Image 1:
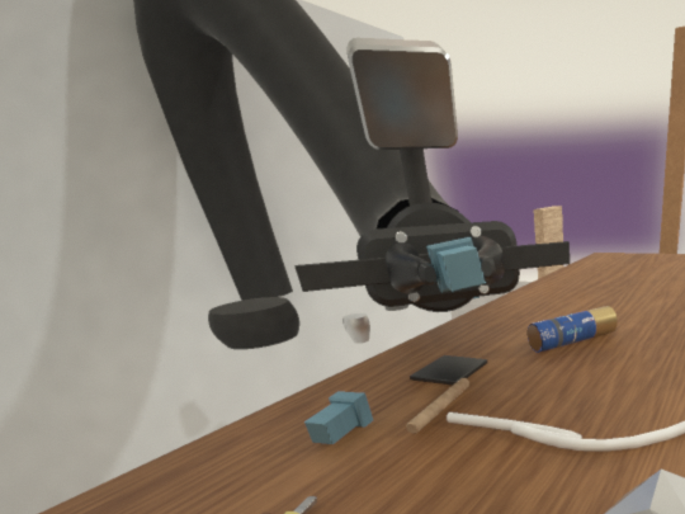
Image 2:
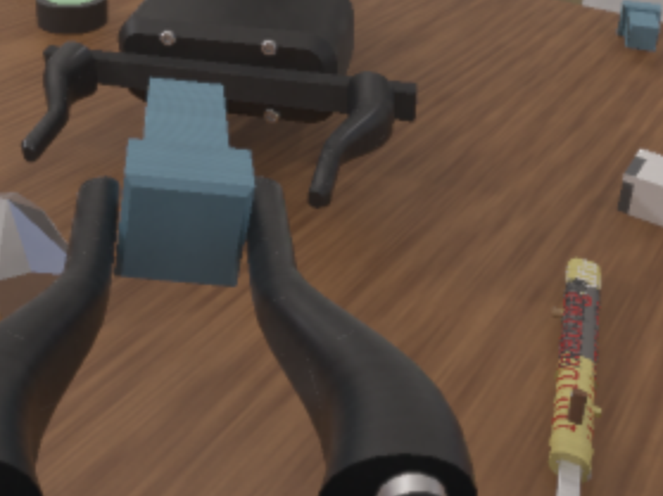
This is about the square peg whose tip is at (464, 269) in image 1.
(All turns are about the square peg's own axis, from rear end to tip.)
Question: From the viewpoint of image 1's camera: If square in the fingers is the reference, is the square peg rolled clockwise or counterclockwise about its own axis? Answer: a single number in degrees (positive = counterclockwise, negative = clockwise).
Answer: +6.6

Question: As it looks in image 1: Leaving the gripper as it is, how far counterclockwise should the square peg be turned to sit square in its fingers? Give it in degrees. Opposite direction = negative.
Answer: -6.6

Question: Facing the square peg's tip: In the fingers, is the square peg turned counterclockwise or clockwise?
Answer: counterclockwise

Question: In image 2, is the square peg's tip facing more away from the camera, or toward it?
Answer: away

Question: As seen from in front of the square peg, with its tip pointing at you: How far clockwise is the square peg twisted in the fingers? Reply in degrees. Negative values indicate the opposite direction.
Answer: -6.6
